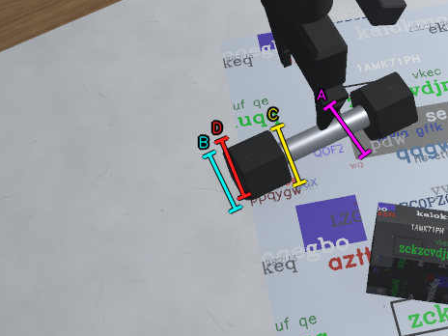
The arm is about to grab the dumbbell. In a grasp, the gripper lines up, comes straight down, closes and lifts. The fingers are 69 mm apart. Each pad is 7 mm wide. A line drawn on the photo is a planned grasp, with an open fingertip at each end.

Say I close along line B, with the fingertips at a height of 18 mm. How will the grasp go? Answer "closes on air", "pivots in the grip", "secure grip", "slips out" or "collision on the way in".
closes on air
